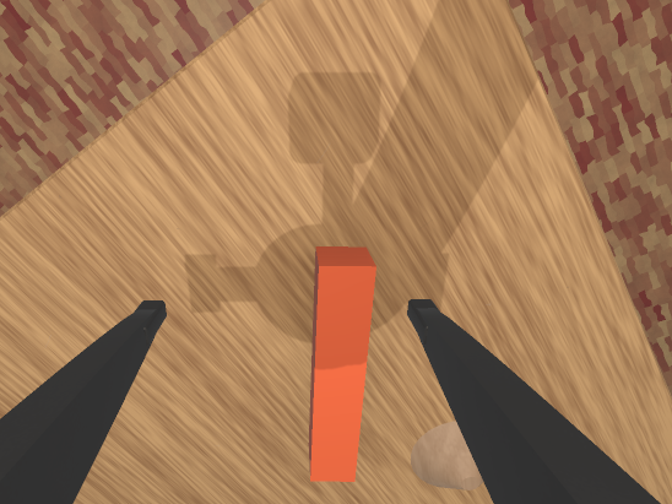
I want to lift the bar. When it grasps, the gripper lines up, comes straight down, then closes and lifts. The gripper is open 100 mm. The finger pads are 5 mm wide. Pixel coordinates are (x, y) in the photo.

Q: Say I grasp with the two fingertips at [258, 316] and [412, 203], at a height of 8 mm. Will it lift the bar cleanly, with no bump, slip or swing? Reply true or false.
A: false
